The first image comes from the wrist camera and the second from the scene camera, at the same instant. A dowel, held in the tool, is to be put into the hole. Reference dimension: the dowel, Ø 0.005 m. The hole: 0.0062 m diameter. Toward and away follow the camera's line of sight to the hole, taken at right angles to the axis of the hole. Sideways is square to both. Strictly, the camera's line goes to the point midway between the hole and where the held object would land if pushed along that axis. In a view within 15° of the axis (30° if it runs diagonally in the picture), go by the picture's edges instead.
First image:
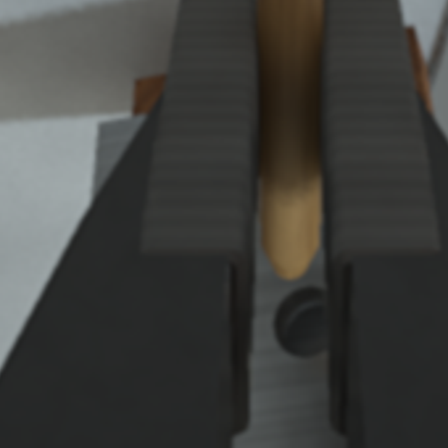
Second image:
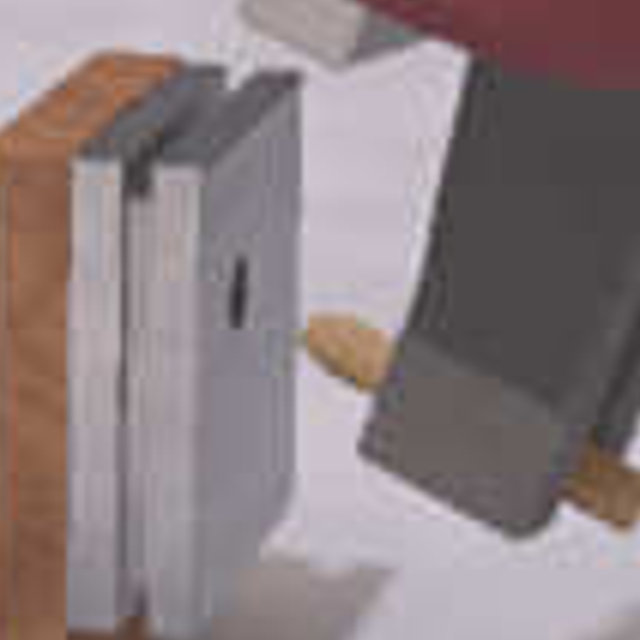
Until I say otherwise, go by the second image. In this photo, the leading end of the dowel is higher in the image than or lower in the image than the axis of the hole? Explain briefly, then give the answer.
Tip at [310, 329], hole at [238, 293]
Gap along the axis ≈ 5.9 mm
Pushed straight in, it lands at [237, 322]
Its miss has a component of 29.3 px down in the image
Scale that way ≈ 12.55 px/mm
Offset = 29.3 / 12.55 = 2.3 mm
Final answer: Lower
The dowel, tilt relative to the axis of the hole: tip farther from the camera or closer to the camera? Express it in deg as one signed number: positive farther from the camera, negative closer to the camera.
+10
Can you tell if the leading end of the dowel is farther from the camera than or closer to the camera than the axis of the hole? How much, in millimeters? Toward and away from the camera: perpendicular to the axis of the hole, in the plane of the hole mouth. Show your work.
The second image: tip at [310, 329], hole at [238, 293]
The first image: tip at [289, 265], hole at [307, 321]
Let g be the gap along the axis, d the offset away from the second image's camera, and s the offset downward in the second image
s ≈ 2.3 mm
In the second image it looks 5.8 mm out along the axis: 0.98 g + 0.22 d = 5.8
In the first image it looks 1.2 mm across the axis (right is positive): -0.71 d + 0.71 s = 1.2
Solving: g = 5.8 mm, d = 0.6 mm
Final answer: 0.6 mm farther
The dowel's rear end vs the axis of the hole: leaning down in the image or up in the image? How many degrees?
22° down
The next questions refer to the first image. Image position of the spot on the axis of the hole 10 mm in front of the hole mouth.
[276, 272]
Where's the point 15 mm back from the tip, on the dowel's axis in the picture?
[289, 127]
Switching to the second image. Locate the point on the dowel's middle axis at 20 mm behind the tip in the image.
[523, 443]
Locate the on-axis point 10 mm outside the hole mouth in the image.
[362, 303]
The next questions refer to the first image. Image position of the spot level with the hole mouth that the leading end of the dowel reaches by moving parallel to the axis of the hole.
[306, 294]
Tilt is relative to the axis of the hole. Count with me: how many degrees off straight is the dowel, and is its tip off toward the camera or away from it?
10 degrees, toward the camera.
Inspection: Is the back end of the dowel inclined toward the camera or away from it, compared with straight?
The back end is inclined 10° away from the camera.
